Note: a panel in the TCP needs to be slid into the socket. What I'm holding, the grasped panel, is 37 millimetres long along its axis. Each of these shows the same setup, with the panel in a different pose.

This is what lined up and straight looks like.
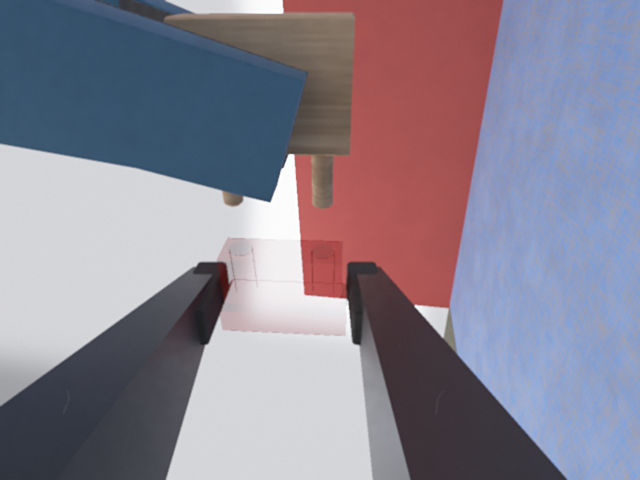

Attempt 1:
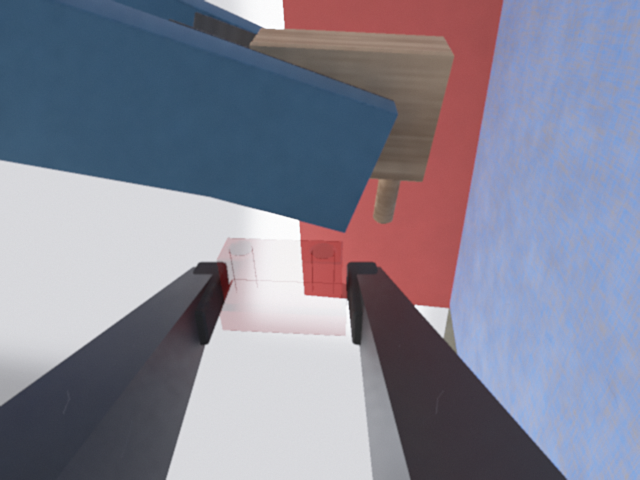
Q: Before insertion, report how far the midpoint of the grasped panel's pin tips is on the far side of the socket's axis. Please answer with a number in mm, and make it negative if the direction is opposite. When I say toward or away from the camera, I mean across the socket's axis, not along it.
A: -1
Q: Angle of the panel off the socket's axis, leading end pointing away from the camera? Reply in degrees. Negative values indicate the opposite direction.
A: 9
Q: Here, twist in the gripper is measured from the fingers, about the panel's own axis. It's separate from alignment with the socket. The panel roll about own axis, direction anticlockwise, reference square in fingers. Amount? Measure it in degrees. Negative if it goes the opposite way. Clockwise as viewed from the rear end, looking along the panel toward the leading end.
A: 0
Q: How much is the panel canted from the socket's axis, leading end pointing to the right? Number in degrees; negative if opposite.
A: -2
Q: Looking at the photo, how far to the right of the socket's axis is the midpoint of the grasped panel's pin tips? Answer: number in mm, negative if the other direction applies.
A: 14

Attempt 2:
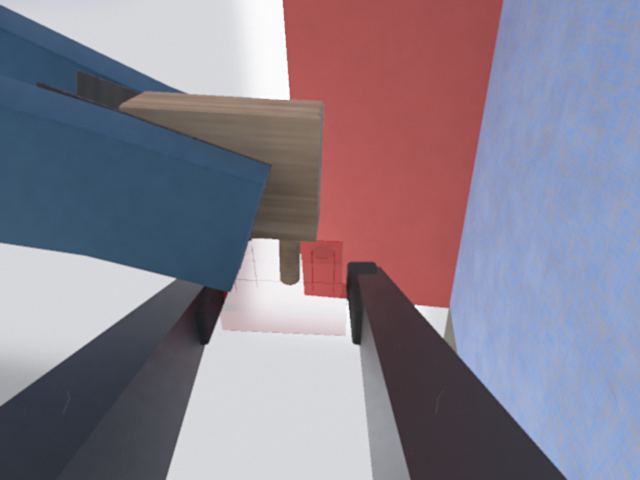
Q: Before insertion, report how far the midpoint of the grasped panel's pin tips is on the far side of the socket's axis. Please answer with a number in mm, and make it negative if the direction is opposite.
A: -10
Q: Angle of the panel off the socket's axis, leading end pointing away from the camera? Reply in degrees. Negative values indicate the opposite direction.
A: 1
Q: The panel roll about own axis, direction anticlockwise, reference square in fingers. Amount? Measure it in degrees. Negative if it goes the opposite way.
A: 0
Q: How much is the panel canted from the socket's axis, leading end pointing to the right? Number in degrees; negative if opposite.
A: -2
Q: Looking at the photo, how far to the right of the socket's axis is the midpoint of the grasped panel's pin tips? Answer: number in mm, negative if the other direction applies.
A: -9

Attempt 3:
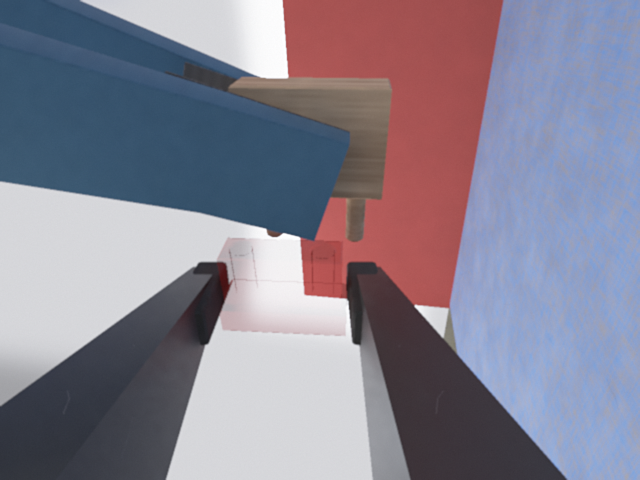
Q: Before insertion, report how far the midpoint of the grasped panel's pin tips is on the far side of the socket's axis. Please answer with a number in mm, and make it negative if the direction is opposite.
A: 4
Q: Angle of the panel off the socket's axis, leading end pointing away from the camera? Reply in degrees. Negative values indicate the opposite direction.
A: 0
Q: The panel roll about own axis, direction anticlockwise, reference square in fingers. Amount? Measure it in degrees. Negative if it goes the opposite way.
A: -2
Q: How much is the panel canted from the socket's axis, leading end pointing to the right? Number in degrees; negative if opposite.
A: 0
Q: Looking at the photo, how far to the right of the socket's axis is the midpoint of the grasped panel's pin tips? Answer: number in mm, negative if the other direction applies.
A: 8

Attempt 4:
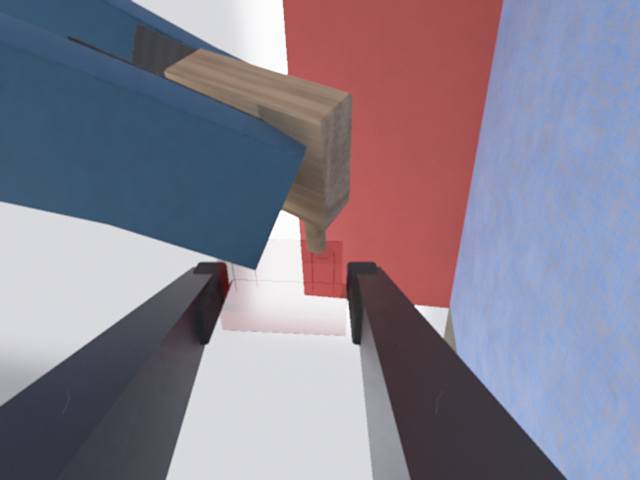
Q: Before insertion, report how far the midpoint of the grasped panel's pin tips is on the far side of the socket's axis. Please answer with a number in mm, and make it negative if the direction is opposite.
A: 0
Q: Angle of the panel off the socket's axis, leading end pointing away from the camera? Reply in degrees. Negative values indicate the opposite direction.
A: 17
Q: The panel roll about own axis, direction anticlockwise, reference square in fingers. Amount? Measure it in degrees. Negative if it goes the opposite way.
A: -29
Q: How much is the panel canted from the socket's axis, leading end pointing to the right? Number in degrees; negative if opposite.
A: 4
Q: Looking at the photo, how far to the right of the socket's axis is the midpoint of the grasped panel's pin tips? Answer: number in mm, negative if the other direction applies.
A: 0

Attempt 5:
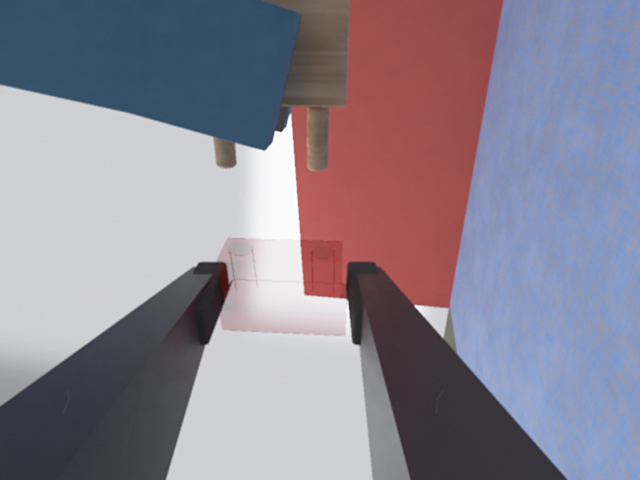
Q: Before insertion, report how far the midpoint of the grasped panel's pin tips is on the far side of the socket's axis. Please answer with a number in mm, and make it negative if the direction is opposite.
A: 2
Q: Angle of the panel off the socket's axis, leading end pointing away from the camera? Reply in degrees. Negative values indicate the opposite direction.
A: -8
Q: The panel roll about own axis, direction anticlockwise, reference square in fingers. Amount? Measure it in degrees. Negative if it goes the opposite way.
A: 0
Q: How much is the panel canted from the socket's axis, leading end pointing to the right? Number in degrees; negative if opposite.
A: -2
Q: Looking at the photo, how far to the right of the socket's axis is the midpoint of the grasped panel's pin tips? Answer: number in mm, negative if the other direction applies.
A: -1

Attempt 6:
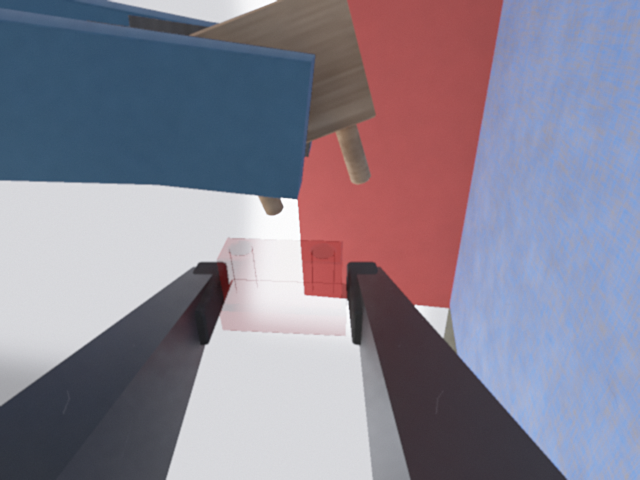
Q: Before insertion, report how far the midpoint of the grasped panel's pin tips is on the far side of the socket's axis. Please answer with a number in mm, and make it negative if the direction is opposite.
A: -1
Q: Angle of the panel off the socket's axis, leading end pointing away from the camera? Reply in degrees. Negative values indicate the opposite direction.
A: -3
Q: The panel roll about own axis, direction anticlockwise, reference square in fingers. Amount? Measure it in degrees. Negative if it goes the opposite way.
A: 13
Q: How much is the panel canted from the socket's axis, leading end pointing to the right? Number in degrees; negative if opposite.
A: 18
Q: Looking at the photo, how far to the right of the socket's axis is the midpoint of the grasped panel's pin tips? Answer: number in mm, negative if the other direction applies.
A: 9

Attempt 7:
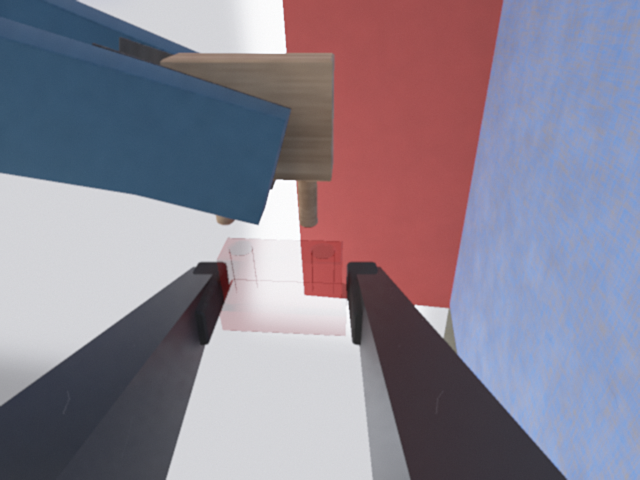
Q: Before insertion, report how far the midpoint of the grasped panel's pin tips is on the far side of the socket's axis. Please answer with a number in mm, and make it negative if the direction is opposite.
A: 4
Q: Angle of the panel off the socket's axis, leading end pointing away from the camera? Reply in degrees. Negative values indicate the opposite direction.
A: 0
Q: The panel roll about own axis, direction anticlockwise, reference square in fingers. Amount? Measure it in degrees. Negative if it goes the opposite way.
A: 0
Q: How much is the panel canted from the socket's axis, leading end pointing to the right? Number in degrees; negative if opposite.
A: 0
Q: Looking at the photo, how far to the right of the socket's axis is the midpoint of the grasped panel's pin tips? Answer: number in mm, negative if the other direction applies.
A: -3
